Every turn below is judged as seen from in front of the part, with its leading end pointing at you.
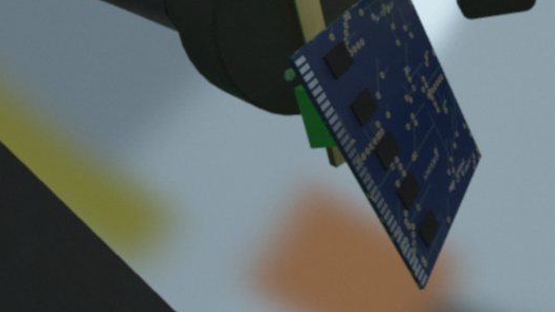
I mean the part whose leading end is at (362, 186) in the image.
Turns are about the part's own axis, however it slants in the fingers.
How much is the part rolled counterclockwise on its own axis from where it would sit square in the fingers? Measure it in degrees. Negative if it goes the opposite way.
19
